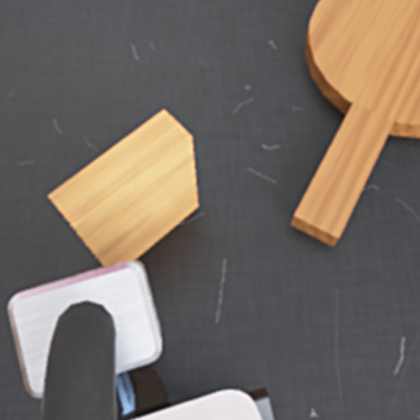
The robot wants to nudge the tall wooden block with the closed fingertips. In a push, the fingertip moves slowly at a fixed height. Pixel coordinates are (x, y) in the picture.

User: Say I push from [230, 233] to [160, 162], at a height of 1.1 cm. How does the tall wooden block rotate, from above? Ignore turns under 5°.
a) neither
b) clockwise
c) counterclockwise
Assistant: c
